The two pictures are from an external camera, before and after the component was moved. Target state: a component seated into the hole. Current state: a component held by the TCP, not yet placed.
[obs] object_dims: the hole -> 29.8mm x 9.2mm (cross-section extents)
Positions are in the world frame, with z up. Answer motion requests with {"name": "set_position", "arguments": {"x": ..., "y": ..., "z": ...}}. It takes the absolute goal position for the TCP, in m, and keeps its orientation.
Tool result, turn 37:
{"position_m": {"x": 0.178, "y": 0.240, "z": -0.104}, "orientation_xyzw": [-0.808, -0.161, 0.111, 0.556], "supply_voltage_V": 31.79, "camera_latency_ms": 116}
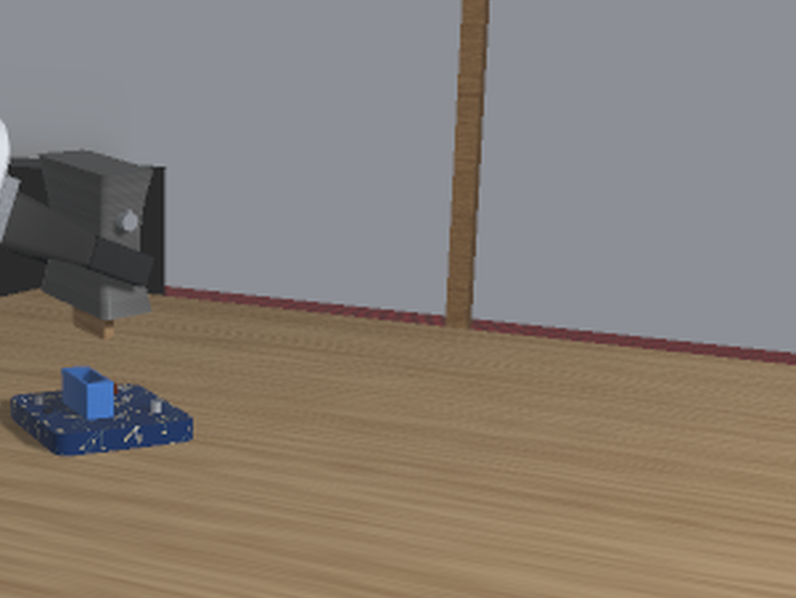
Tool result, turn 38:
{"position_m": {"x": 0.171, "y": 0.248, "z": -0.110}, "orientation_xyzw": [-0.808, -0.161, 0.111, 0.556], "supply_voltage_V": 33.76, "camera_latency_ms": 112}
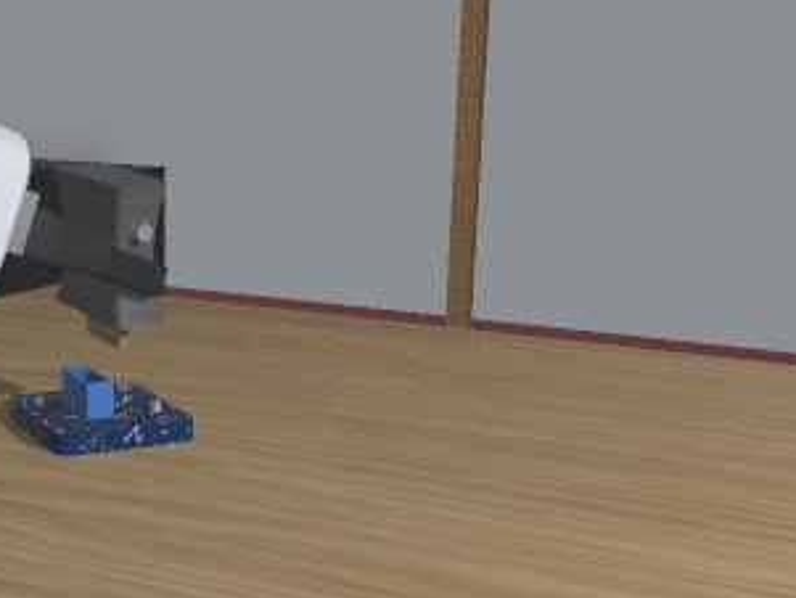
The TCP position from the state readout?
{"x": 0.171, "y": 0.248, "z": -0.110}
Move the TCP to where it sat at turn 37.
{"name": "set_position", "arguments": {"x": 0.178, "y": 0.240, "z": -0.104}}
